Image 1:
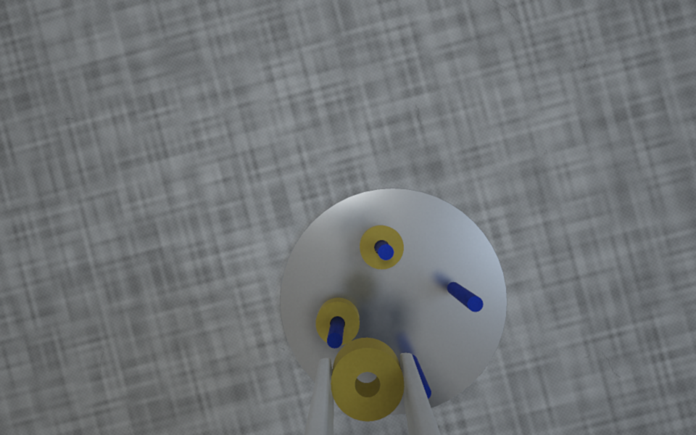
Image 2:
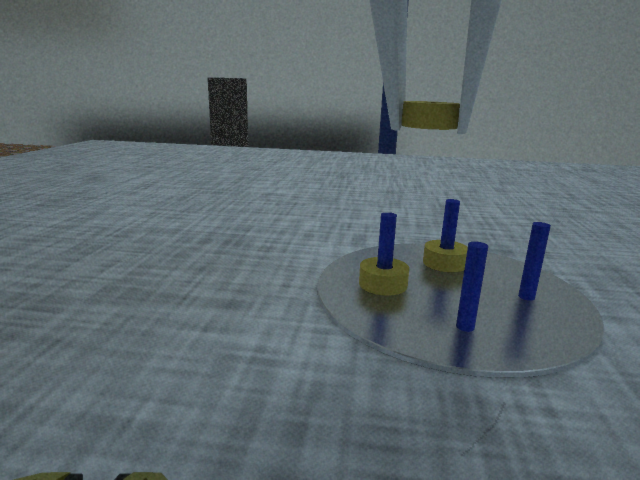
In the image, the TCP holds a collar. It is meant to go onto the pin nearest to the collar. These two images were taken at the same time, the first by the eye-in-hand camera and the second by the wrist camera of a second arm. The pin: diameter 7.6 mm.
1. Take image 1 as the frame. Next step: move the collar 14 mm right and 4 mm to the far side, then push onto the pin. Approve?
No. That move goes the wrong way. Shift the collar 14 mm left and 4 mm to the far side. Then guide it straight on.
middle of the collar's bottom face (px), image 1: [366, 371]
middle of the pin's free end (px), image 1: [334, 340]
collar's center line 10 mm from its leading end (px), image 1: [367, 384]
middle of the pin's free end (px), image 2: [388, 214]
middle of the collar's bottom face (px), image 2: [429, 126]
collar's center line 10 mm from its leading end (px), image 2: [431, 103]
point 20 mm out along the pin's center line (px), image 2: [392, 173]
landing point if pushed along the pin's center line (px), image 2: [419, 216]
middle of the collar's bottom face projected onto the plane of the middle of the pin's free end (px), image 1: [363, 333]
